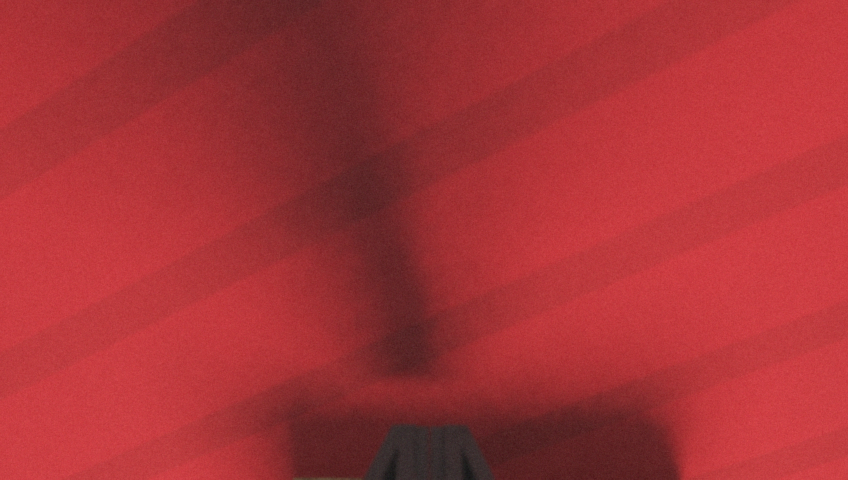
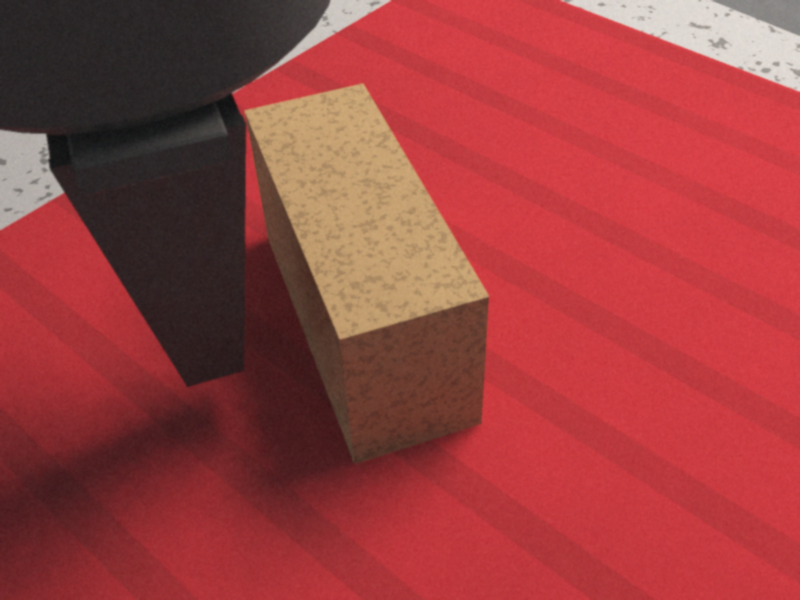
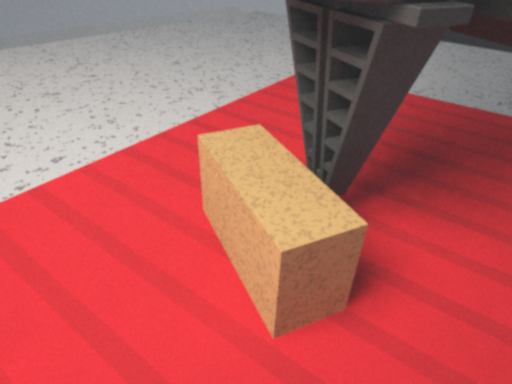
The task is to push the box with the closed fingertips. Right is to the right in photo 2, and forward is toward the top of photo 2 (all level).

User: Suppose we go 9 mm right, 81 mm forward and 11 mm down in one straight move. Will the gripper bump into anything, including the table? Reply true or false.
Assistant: true
